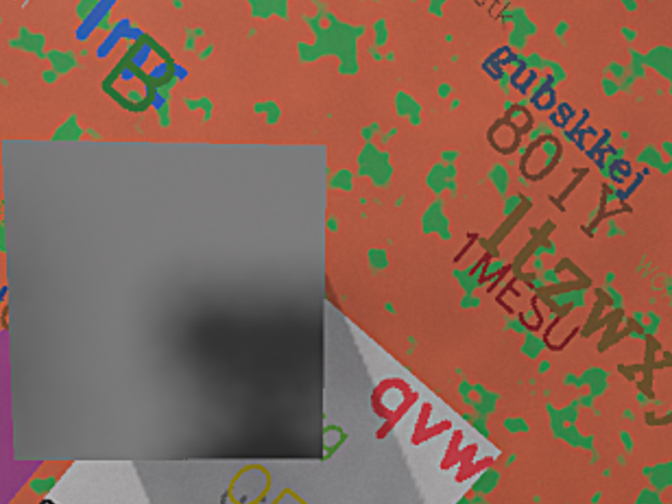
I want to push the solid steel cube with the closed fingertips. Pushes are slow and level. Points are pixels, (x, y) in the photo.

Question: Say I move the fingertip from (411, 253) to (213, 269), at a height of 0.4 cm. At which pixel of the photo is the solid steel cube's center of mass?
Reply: (192, 313)

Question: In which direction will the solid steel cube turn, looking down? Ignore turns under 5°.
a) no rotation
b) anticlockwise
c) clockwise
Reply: b
